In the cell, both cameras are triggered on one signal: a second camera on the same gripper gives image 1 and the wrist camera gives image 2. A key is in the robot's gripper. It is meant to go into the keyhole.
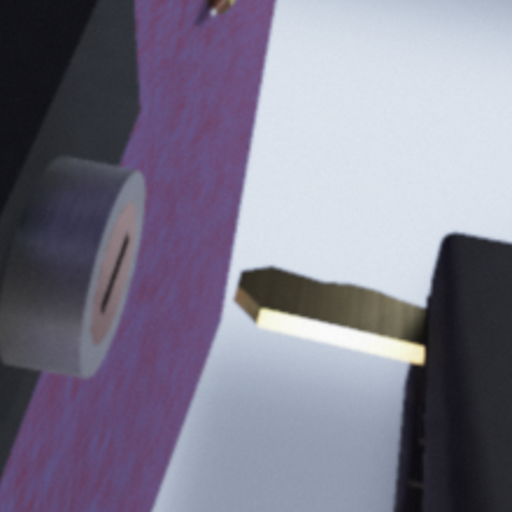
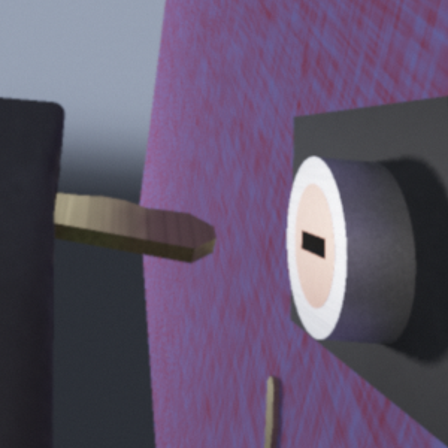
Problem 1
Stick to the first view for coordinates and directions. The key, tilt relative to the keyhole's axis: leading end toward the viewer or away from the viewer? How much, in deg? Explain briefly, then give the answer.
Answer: If it were straight, the key would be seen about 86° from end-on
It's seen about 90° from end-on
Its rear end leans 90 - 86 = 4° away from the viewer, so its leading end points toward the viewer
So: 4 deg toward
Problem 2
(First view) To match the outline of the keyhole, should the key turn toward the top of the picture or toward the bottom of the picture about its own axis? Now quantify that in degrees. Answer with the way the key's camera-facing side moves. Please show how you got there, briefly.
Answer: Across its leading end, its midline runs from (234, 293) to (239, 277)
Matched to the keyhole, that would run from (235, 289) to (238, 280)
So it's rolled about 26° toward the top of the picture
So: 26 deg down
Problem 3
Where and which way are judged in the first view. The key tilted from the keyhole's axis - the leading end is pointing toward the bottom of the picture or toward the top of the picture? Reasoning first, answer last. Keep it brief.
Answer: Leading end at (236, 285)
10 mm back along its center line: (331, 307)
If it were straight, that would be at (332, 303)
The difference has a component of 4.6 px toward the bottom of the picture
At about 9.9 px/mm, that's 4.6 / 9.9 = 0.5 mm
Its rear end leans asin(0.5 / 10) = 3° that way, so its leading end points toward the top of the picture
So: up
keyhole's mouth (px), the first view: (114, 272)
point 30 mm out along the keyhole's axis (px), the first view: (403, 326)
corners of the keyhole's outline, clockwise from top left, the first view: (127, 229), (128, 241), (101, 317), (100, 306)
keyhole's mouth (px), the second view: (313, 244)
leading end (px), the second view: (213, 239)
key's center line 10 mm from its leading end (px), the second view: (134, 225)
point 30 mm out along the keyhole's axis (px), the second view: (72, 224)
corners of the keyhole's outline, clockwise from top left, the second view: (301, 229), (326, 238), (326, 259), (301, 248)
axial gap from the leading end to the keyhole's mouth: 12.3 mm
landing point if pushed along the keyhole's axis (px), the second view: (311, 247)
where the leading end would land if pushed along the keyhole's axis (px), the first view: (117, 263)
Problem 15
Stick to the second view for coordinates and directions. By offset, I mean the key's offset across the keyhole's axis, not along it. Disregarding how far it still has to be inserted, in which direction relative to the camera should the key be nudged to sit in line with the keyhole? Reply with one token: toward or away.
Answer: toward
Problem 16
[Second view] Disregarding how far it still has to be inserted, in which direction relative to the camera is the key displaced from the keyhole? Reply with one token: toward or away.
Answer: away
